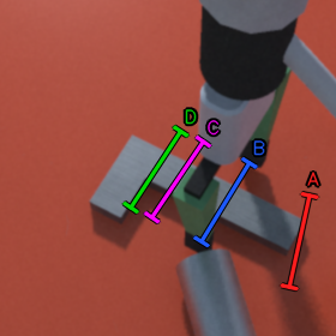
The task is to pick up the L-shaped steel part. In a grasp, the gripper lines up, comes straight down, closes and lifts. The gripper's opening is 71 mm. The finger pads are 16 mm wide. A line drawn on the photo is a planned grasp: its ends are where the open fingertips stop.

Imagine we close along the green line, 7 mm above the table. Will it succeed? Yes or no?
No
